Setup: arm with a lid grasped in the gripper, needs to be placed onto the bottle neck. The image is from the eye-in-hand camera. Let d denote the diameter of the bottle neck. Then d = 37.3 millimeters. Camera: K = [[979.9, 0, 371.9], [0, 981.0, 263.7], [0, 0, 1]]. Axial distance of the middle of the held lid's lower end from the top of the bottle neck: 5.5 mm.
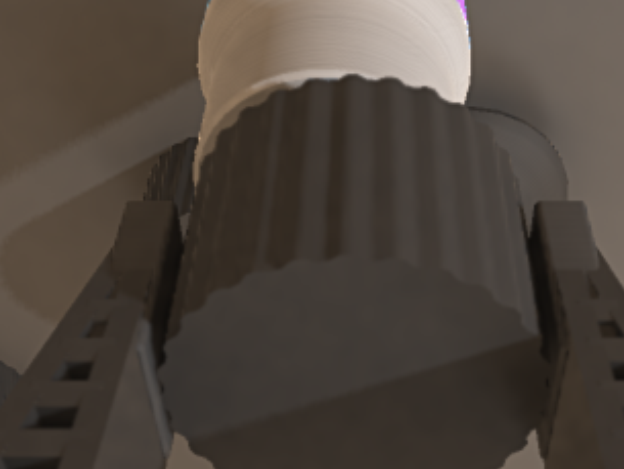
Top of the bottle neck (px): [328, 188]

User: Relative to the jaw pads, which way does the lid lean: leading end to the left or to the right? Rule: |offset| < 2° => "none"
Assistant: none

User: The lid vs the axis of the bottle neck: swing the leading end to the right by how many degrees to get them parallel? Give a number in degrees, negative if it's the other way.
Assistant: 0
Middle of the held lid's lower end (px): [358, 213]
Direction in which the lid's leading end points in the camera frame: [0.00, -0.69, 0.73]
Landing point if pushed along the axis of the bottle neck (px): [358, 187]
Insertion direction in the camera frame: [0.00, -0.69, 0.73]
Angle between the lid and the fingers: 0°
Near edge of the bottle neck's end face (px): [330, 77]
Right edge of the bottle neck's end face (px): [456, 193]
